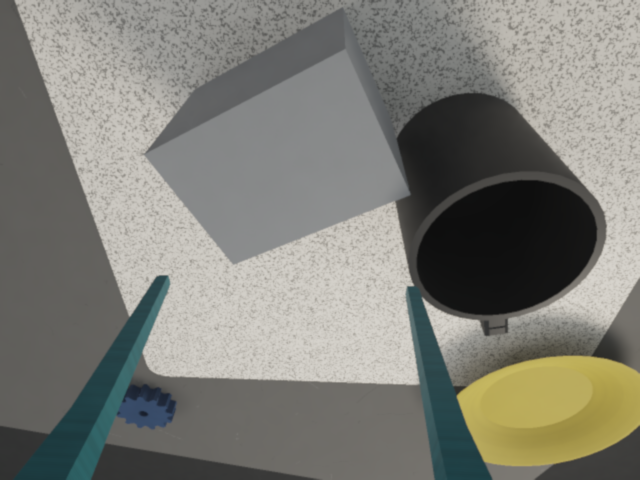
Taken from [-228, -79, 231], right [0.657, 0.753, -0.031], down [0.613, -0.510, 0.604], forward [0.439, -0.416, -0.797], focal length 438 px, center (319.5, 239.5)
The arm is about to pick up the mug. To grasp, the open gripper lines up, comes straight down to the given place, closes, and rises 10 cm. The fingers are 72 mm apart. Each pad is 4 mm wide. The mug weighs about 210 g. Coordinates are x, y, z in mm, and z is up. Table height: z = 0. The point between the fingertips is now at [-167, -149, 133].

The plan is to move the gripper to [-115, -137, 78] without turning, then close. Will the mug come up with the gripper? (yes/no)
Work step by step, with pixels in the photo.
Open fingertips: [319, 251] and [480, 258]
Their height above the table: 78 mm
Way in: clear.
The fingers overlap it by 8 mm from their tips.
Width at the pads: 4 mm
Once gripped, the pads press on it head-on.
Weight: about 210 g
Center of mass: [474, 204], 38 mm horizontally from the middle of where it's gripped
The pads can hold that.
Answer: yes
